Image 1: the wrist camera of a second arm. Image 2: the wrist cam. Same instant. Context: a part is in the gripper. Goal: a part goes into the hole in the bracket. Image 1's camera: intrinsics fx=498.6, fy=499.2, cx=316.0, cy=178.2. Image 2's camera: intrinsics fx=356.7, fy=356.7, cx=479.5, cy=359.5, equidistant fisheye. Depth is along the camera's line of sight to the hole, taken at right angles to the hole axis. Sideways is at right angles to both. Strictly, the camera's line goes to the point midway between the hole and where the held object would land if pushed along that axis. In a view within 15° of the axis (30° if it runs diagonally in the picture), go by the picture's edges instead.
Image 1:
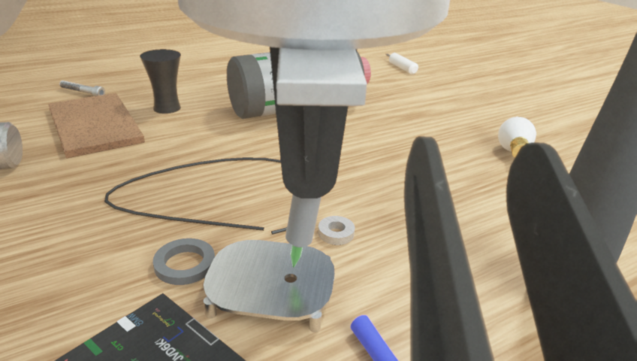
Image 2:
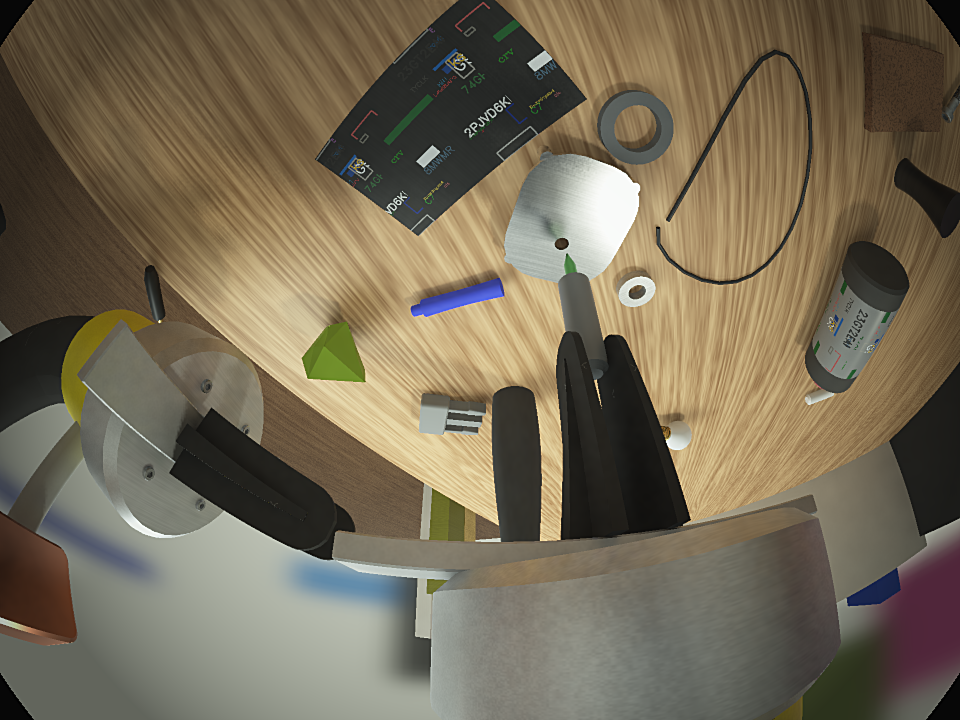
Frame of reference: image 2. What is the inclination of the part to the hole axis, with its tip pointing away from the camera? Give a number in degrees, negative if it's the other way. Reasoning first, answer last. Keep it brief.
Tip at (567, 253)
30 mm back along its center line: (579, 313)
If it were straight, that would be at (583, 305)
The difference has a component of 7.2 px away from the camera
At about 2.17 px/mm, that's 7.2 / 2.17 = 3.3 mm
Its rear end leans asin(3.3 / 30) = 6° that way, so its tip points toward the camera
Answer: -6

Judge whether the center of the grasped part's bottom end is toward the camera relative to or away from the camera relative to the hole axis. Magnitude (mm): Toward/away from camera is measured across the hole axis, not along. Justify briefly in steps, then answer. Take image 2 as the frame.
Image 2: tip at (567, 253), hole at (561, 243)
Image 1: tip at (293, 267), hole at (290, 278)
Let g be the gap along the axis, d the offset away from image 2's camera, and s the offset to the right in image 2
s ≈ 0.7 mm
In image 2 it looks 4.3 mm out along the axis: 0.56 g + 0.83 d = 4.3
In image 1 it looks 1.2 mm across the axis (right is positive): 0.88 d - 0.47 s = 1.2
Solving: g = 5.1 mm, d = 1.7 mm
Answer: Away, 1.7 mm

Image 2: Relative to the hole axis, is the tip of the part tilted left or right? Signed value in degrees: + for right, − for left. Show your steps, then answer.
Tip at (567, 253)
30 mm back along its center line: (579, 313)
If it were straight, that would be at (583, 305)
The difference has a component of 5.3 px left
At about 3.0 px/mm, that's 5.3 / 3.0 = 1.8 mm
Its rear end leans asin(1.8 / 30) = 3° that way, so its tip points right
Answer: 3

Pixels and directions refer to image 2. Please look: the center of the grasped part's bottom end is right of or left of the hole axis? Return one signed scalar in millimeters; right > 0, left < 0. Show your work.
Tip at (567, 253), hole at (561, 243)
Gap along the axis ≈ 5.2 mm
Pushed straight in, it lands at (564, 246)
Its miss has a component of 1.8 px right
Scale that way ≈ 2.49 px/mm
Offset = 1.8 / 2.49 = 0.7 mm
Answer: 0.7
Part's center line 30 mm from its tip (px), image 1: (303, 211)
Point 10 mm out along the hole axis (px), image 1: (290, 260)
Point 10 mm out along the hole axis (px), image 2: (566, 258)
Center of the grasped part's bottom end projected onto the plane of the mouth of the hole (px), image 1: (293, 275)
